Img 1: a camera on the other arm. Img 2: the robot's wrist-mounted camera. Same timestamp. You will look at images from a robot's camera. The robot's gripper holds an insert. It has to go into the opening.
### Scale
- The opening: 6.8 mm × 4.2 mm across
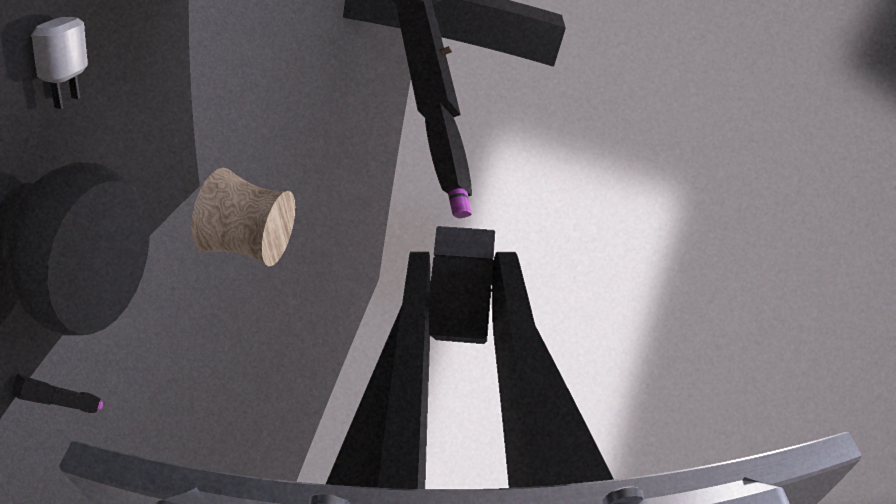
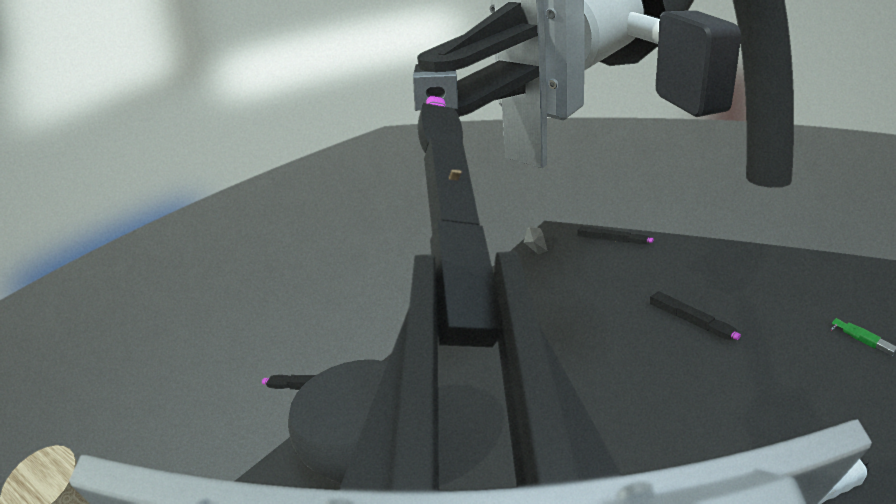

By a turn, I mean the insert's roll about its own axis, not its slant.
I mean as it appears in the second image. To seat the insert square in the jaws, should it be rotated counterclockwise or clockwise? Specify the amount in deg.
counterclockwise, 17°

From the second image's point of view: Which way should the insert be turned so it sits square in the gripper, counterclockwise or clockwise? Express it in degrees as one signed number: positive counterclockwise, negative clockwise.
17

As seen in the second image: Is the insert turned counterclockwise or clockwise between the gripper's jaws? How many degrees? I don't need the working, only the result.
clockwise, 17°

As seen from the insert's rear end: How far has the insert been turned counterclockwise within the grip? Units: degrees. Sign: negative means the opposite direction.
-17
